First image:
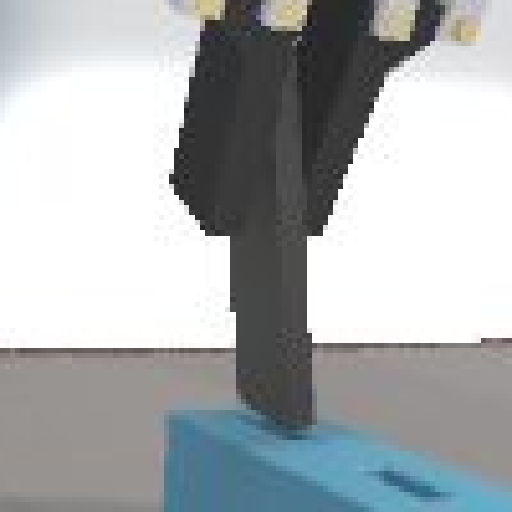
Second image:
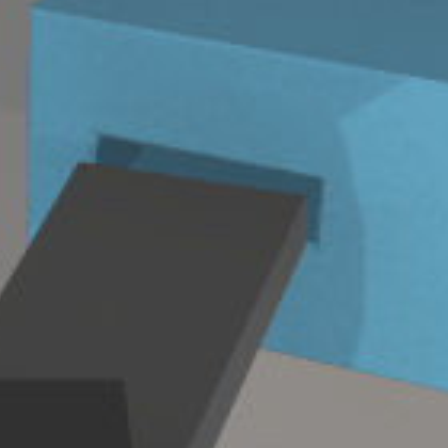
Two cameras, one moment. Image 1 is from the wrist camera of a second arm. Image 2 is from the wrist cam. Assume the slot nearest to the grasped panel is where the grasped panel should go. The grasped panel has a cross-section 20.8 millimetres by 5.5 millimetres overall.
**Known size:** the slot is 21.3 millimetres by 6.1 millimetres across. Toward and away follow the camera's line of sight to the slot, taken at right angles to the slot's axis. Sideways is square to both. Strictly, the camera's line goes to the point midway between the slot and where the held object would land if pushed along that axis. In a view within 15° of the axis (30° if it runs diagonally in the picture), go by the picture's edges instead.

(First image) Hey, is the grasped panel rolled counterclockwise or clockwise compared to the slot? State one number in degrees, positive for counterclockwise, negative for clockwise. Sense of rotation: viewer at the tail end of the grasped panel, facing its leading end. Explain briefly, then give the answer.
Across its leading end, its midline runs from [262, 416] to [287, 409]
Matched to the slot, that would run from [262, 416] to [287, 409]
So it's rolled about 0°
Answer: 0
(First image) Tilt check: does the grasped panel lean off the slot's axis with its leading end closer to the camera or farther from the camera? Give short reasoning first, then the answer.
If it were straight, the grasped panel would be seen about 78° from end-on
It's seen about 68° from end-on
Its tail end leans 78 - 68 = 10° closer to the camera, so its leading end points farther from the camera
Answer: farther
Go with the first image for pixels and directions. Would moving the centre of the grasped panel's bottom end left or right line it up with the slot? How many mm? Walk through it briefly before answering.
Leading end at [275, 413], slot at [274, 426]
Gap along the axis ≈ 2.6 mm
Pushed straight in, it lands at [274, 426]
Its miss has a component of 0.3 px right
Scale that way ≈ 5.11 px/mm
Offset = 0.3 / 5.11 = 0.1 mm
Answer: left, 0.1 mm
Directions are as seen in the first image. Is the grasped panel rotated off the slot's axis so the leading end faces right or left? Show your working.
Leading end at [275, 413]
30 mm back along its center line: [266, 265]
If it were straight, that would be at [284, 260]
The difference has a component of 17.4 px left
At about 5.24 px/mm, that's 17.4 / 5.24 = 3.3 mm
Its tail end leans asin(3.3 / 30) = 6° that way, so its leading end points right
Answer: right
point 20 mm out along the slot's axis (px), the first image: [280, 325]
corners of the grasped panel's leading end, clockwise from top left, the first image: [237, 400], [261, 394], [315, 426], [290, 433]
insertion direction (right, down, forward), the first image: [-0.05, 1.00, 0.06]
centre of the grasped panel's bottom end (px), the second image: [191, 202]
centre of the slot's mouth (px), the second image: [202, 191]
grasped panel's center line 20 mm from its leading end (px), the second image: [120, 340]
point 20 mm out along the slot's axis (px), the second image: [110, 283]
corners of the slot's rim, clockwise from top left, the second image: [94, 137], [317, 182], [312, 246], [92, 199]
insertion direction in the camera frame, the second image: [0.45, -0.50, 0.74]
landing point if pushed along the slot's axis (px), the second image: [203, 191]
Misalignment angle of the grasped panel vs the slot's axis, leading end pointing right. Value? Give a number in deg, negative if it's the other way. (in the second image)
-11
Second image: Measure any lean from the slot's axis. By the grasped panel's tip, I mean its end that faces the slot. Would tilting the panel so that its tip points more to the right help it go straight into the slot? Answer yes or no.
yes
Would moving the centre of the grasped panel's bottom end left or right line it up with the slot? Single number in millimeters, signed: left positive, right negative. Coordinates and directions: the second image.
0.1
